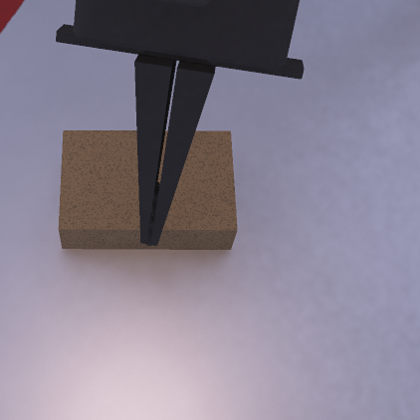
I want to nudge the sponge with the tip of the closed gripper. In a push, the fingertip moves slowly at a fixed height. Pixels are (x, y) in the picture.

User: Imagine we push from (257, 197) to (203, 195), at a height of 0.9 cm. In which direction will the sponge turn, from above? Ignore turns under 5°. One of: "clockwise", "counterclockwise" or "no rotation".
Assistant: no rotation
